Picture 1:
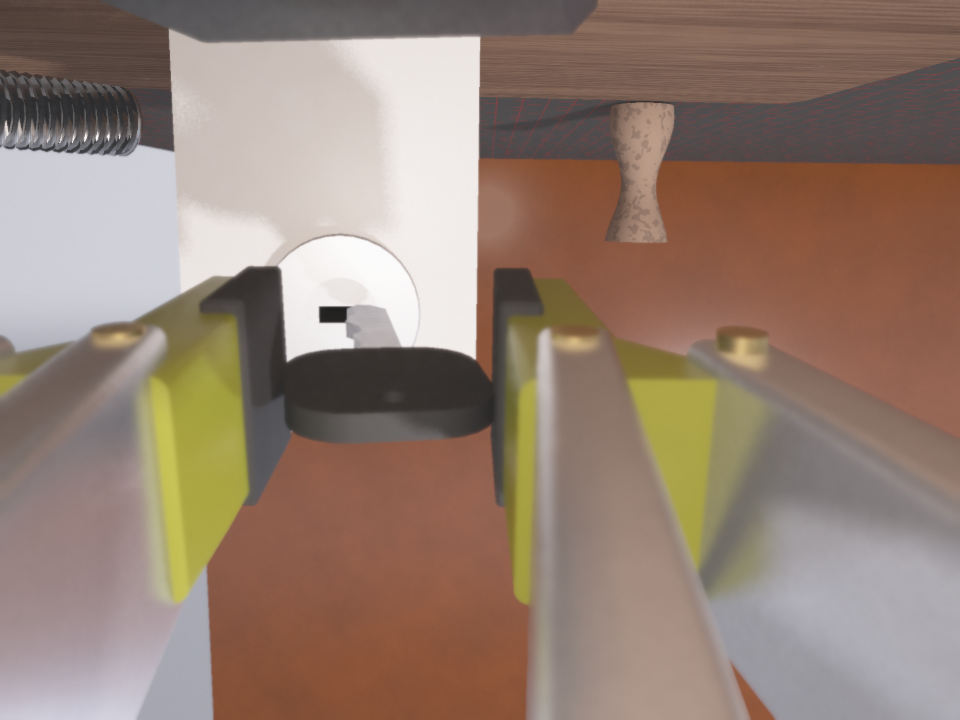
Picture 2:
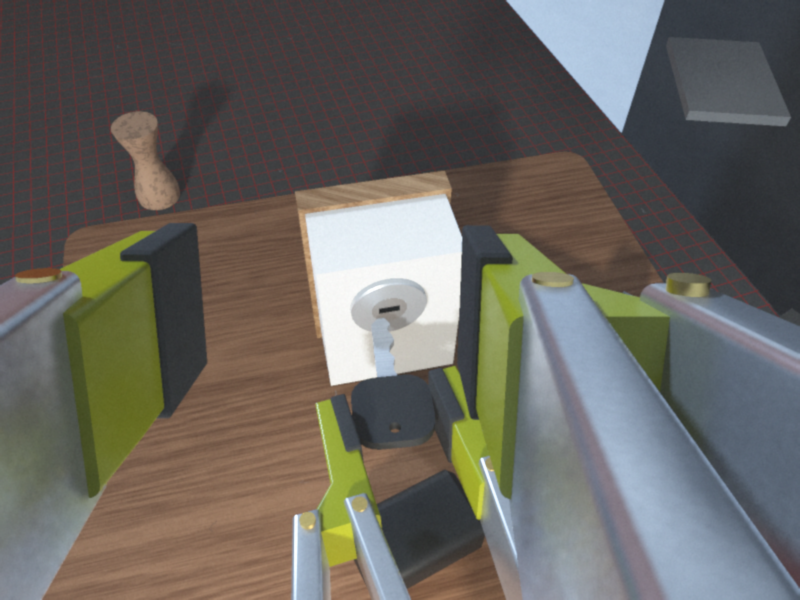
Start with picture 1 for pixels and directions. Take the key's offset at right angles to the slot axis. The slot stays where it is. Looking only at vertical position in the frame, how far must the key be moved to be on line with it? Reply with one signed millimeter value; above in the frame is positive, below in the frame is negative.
-1 mm
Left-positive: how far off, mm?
-4 mm
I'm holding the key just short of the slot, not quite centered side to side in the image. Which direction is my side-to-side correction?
Leftward.
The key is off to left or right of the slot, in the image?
Right
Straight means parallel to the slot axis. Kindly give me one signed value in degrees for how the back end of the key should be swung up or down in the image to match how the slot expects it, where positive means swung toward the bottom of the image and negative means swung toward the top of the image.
-7.7°
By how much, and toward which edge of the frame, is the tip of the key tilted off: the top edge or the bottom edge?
7.7° toward the top edge
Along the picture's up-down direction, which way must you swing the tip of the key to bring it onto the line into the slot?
Downward
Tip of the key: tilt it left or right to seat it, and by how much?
Right by 5.8°
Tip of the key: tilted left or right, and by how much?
Left by 5.8°
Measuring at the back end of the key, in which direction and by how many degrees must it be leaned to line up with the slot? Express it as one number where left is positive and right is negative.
+5.8°
